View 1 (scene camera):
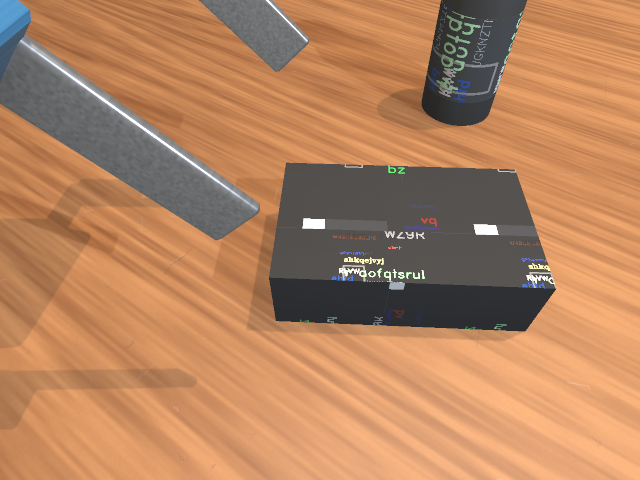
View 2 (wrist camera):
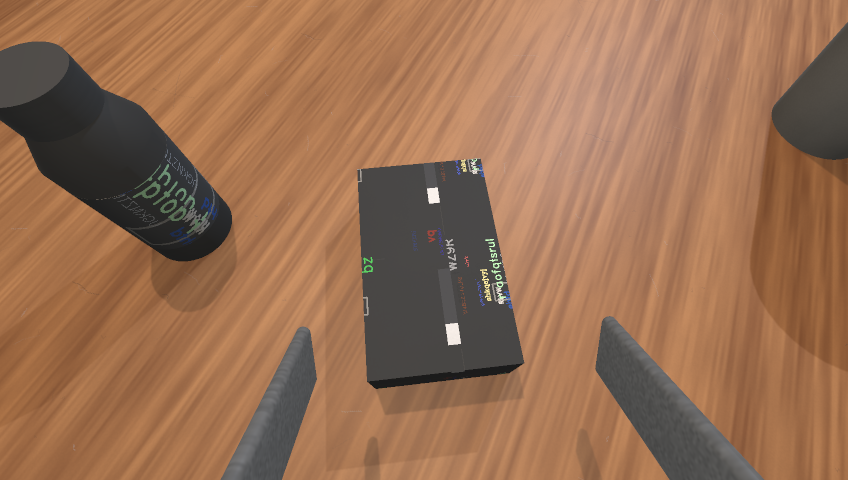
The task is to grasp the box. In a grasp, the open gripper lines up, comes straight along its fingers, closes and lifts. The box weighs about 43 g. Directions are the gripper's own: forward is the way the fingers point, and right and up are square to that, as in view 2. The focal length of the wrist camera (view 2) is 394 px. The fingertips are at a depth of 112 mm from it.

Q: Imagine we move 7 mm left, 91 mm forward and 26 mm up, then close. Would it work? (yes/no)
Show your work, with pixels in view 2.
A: Open fingertips: [339, 194] and [506, 189]
Their height above the table: 25 mm
Way in: clear.
The fingers overlap it by 16 mm from their tips.
Width at the pads: 60 mm
Once gripped, the pads press on it about 5° from head-on.
Weight: about 43 g
Center of mass: [430, 267]
The pads can hold that.
Answer: yes
